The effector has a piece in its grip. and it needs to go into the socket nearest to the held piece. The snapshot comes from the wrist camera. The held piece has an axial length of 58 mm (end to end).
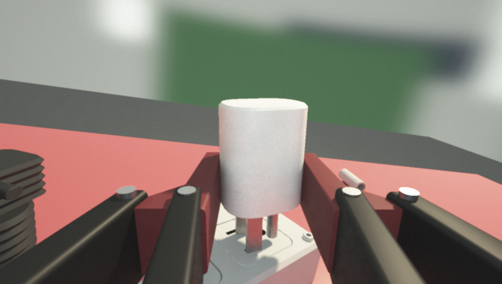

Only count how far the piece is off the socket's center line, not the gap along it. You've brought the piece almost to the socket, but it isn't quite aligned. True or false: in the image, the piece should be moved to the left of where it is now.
True
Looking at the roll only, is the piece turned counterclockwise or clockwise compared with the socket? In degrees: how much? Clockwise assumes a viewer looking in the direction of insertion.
Clockwise, 20.0°
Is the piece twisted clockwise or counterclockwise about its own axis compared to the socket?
Clockwise
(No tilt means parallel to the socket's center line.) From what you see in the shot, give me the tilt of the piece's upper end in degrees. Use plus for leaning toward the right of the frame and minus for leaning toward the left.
-8.1°
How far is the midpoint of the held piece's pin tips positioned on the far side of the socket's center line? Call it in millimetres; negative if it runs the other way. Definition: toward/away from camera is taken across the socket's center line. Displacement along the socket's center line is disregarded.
-2.9
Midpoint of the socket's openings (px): (250,235)
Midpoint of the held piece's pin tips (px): (259,238)
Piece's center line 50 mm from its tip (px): (262,122)
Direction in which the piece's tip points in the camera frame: [-0.02, 0.96, 0.28]
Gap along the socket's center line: 1.5 mm
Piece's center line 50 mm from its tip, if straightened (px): (281,124)
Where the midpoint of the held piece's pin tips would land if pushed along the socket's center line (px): (258,241)
